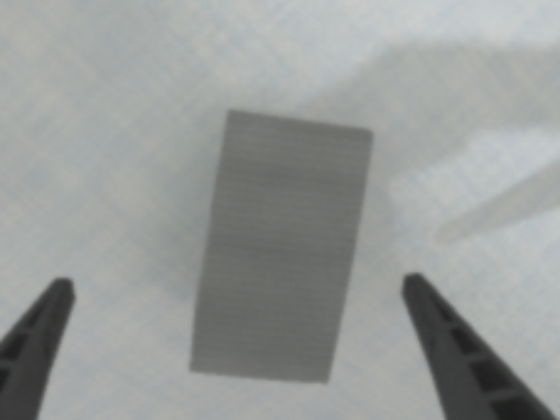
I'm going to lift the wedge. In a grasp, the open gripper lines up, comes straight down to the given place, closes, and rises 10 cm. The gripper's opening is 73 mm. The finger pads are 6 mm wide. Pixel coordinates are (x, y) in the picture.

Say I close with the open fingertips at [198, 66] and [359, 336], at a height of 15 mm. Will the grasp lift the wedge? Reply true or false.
false
